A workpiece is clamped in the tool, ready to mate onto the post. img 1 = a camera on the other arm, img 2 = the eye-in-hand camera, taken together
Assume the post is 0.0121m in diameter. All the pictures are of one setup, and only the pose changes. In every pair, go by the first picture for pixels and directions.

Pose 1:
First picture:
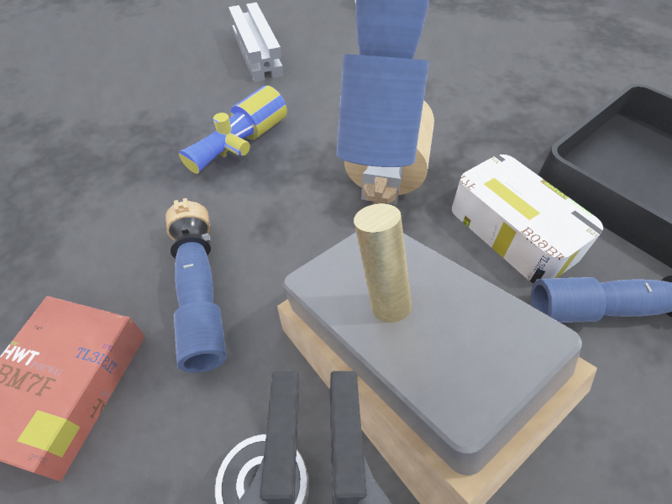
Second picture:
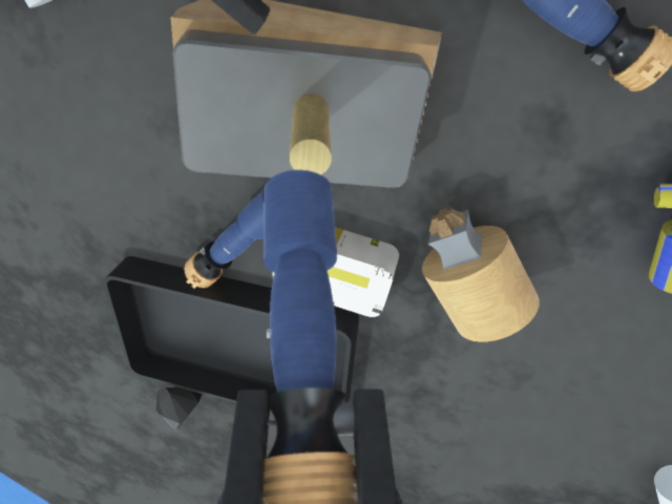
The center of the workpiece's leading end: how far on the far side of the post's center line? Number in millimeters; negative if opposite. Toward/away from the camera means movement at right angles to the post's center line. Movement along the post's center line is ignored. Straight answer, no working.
-2.6
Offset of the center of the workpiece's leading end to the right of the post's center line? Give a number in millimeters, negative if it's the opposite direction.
1.7
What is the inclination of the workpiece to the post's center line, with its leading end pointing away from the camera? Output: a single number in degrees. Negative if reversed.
-17
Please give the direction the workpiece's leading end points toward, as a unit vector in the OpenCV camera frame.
[-0.07, 0.91, 0.40]

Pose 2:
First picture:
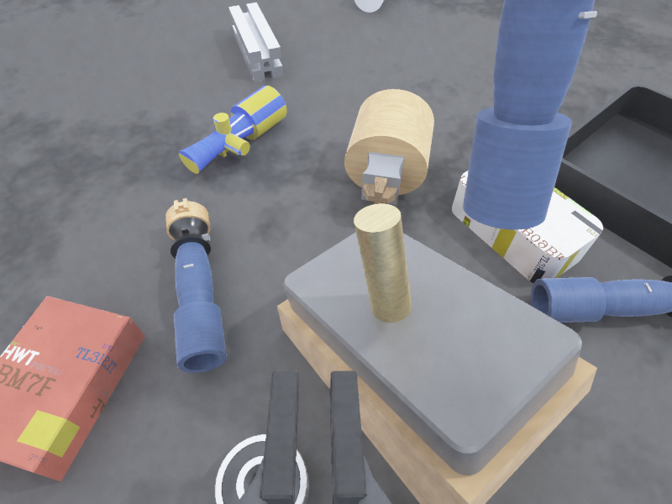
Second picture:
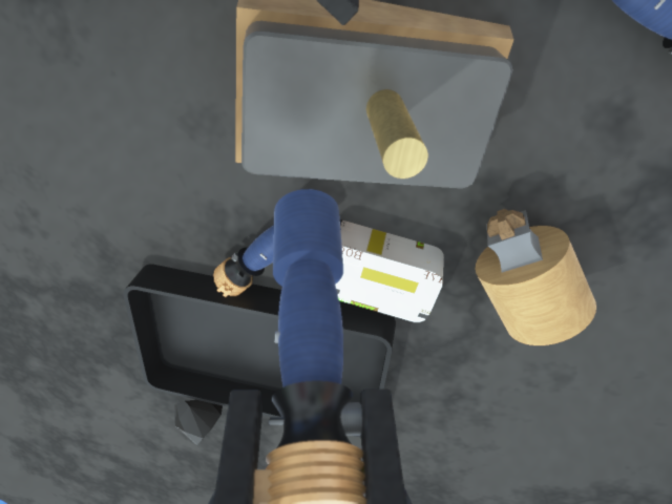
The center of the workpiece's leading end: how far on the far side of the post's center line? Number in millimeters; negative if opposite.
-6.4
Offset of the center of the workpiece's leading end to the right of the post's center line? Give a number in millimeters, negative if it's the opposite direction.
29.5
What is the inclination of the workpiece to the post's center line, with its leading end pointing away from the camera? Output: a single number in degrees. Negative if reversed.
-9
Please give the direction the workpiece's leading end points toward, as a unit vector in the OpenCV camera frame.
[0.01, 0.84, 0.54]

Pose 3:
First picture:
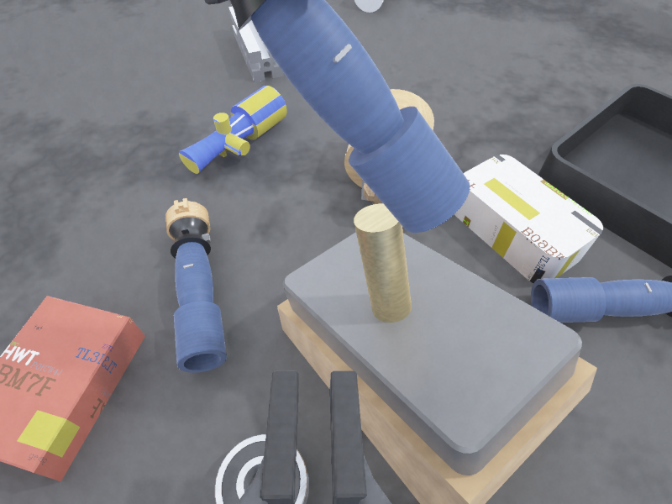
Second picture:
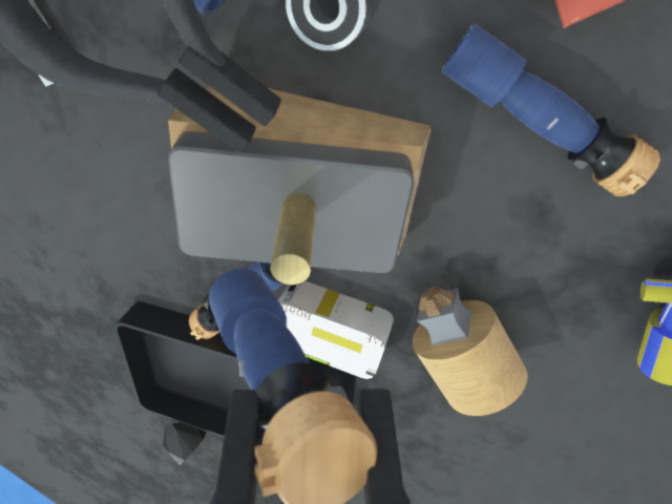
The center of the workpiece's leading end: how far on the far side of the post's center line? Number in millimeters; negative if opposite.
-7.1
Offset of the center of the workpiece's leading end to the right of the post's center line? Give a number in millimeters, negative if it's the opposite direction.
14.2
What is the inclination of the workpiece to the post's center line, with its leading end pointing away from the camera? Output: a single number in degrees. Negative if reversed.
-4
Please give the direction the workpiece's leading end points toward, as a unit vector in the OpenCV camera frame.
[0.64, 0.65, 0.42]

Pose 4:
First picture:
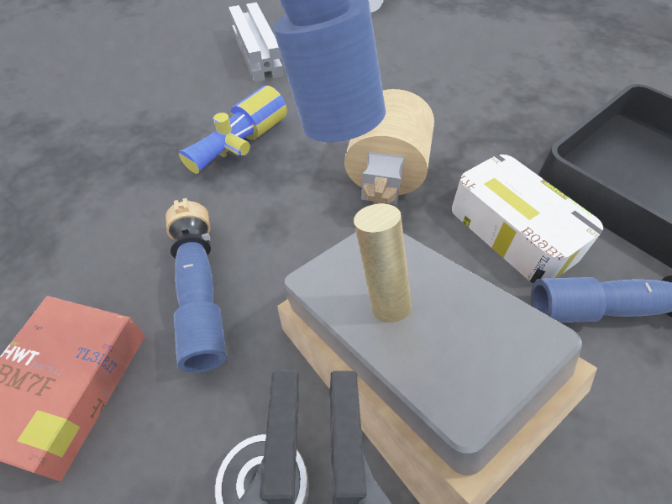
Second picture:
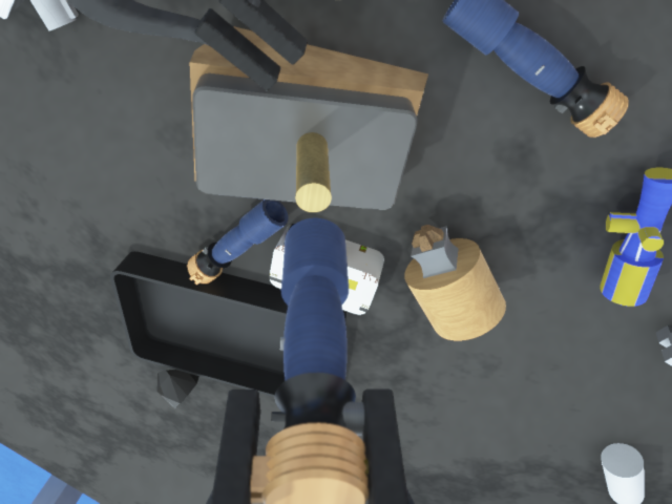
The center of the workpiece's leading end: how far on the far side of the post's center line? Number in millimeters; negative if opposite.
-3.1
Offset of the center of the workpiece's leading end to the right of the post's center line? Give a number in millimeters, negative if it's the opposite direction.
-3.6
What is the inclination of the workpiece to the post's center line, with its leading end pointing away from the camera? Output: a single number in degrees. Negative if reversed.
3
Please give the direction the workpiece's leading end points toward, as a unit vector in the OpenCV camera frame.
[0.22, 0.71, 0.67]

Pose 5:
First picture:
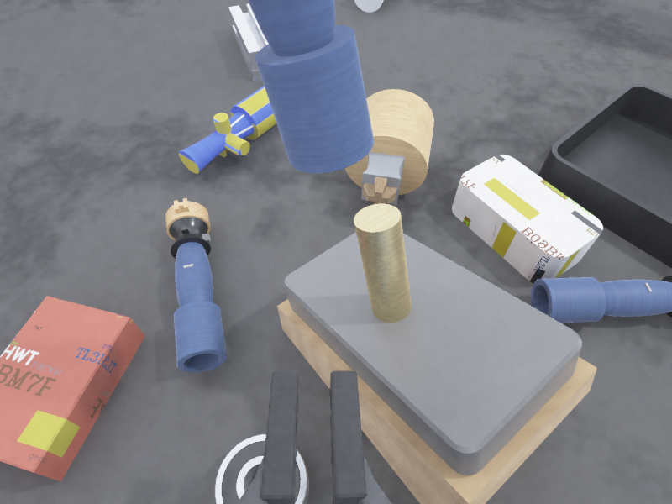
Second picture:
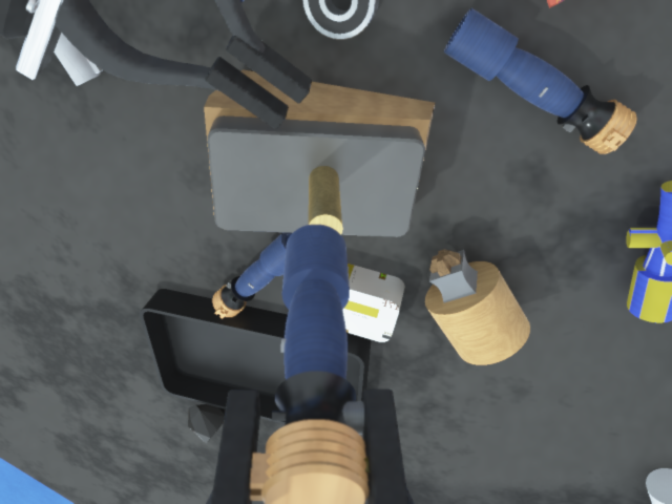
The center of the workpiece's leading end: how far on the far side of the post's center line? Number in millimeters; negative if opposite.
-9.5
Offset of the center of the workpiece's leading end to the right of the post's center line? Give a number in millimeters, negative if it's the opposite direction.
-7.4
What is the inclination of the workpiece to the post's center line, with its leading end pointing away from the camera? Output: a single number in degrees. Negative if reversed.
2
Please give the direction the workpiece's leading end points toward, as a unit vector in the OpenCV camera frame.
[0.22, 0.73, 0.65]
